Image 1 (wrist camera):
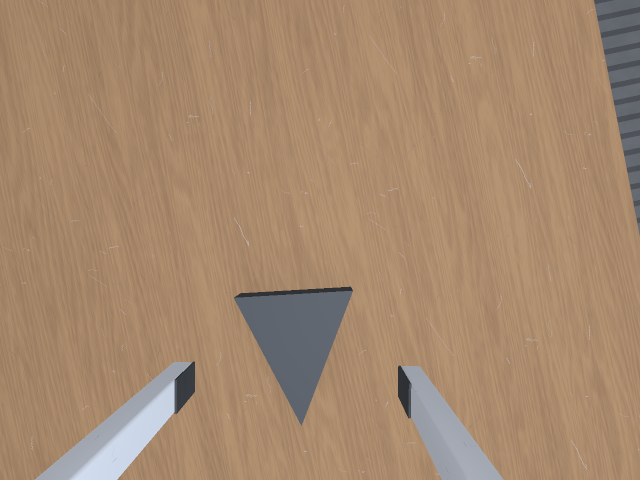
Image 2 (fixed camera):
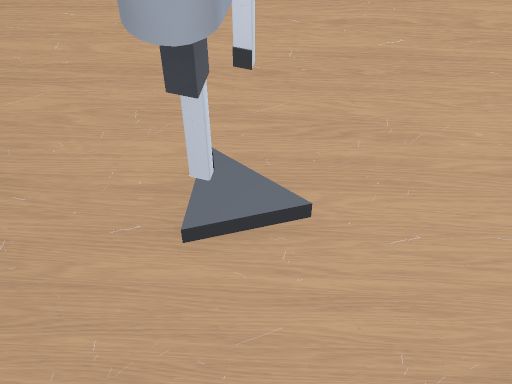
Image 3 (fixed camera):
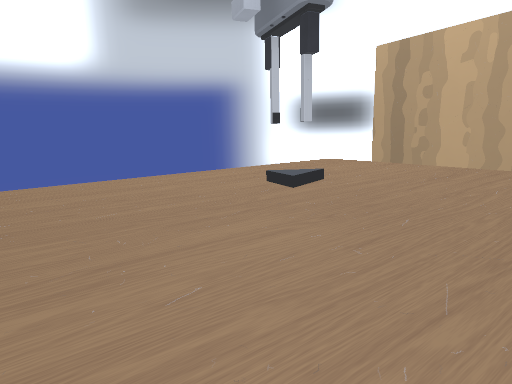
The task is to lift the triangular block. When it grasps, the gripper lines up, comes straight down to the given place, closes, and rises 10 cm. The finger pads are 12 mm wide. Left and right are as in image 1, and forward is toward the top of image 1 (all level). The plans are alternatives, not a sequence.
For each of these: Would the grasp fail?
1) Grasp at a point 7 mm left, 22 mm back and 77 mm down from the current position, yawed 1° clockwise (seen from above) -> No
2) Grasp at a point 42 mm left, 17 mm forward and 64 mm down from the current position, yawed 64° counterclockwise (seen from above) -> Yes
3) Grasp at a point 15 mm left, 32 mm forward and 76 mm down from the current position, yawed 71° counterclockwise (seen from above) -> Yes
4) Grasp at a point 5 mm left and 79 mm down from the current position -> No
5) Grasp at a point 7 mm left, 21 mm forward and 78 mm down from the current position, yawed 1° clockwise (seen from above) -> No
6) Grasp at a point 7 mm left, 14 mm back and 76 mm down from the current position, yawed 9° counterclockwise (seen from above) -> No
